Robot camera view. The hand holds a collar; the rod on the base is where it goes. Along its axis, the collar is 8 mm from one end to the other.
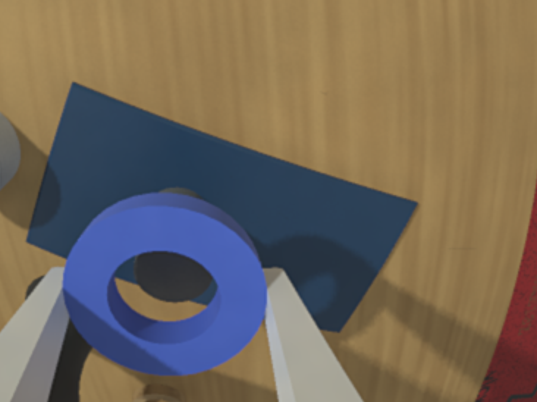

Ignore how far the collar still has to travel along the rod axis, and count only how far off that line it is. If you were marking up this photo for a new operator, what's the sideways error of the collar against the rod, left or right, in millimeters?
Left, 1.2 mm
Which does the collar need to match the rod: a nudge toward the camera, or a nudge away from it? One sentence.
It needs a nudge away from the camera.
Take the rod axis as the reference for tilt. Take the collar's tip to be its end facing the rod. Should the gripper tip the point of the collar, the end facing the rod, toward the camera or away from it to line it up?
Toward the camera
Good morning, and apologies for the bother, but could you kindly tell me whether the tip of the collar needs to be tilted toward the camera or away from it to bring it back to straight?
Toward
